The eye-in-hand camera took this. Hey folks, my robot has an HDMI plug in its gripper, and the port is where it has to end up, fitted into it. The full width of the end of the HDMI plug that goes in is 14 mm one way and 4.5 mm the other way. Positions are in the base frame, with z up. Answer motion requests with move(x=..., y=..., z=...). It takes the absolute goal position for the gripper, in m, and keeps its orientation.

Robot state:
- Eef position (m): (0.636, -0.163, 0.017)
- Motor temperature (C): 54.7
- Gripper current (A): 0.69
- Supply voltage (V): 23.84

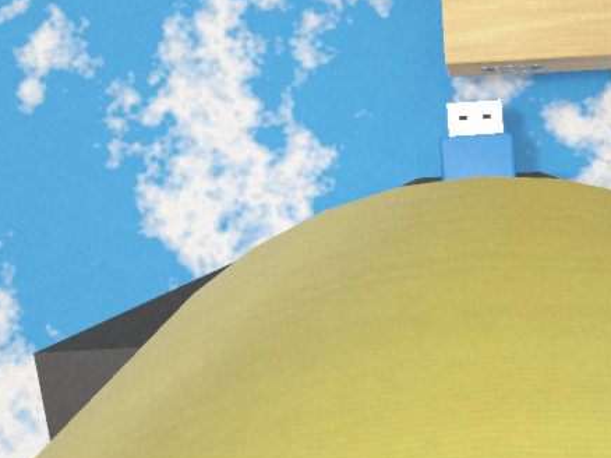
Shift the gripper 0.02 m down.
move(x=0.636, y=-0.163, z=-0.003)
